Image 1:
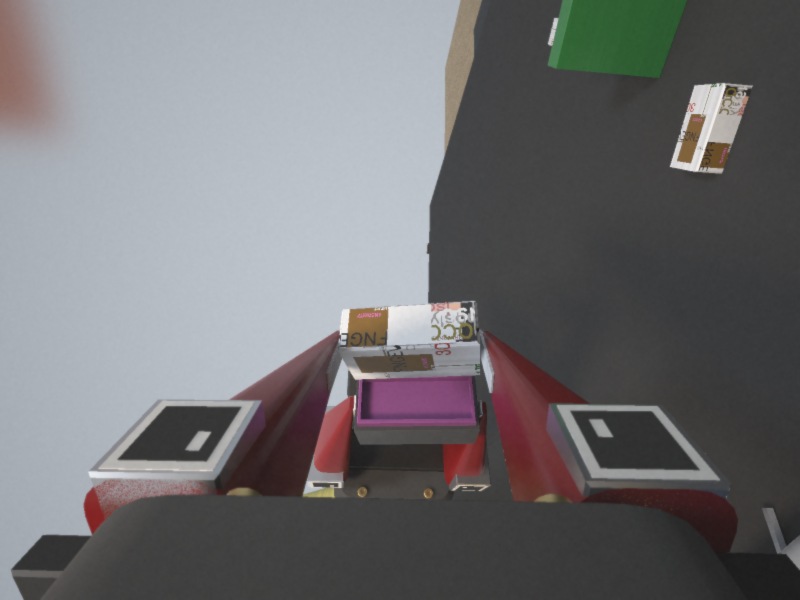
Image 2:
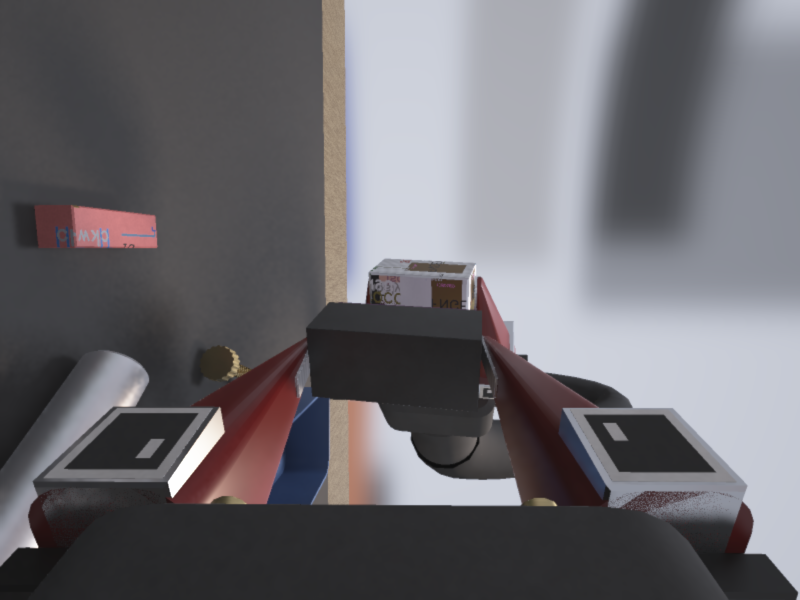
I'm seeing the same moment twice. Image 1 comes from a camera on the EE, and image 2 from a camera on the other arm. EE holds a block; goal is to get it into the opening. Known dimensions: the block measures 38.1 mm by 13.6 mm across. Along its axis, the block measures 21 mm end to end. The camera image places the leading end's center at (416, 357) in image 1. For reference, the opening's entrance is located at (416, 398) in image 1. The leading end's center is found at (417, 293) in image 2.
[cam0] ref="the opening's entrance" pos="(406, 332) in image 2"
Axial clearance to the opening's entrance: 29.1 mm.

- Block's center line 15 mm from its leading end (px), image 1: (410, 335)
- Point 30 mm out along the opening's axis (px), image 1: (415, 364)
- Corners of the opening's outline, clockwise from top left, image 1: (362, 378), (469, 377), (472, 418), (360, 419)
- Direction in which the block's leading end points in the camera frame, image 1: [0.15, 0.53, 0.83]
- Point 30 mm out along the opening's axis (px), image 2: (418, 298)
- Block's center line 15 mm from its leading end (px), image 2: (426, 280)
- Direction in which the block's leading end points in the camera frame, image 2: [-0.28, 0.35, -0.90]
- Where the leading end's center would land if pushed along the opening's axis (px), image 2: (404, 324)
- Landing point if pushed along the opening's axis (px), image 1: (417, 391)

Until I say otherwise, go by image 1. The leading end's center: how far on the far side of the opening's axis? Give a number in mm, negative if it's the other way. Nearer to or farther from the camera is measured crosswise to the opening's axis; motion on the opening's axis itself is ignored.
2.6

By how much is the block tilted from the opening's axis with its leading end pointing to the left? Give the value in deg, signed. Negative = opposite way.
-6.3

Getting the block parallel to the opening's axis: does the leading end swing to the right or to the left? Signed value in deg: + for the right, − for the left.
-6.3

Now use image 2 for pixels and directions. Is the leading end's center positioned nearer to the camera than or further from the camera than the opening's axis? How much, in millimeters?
2.3 mm nearer

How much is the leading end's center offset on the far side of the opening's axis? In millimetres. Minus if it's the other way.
-2.3
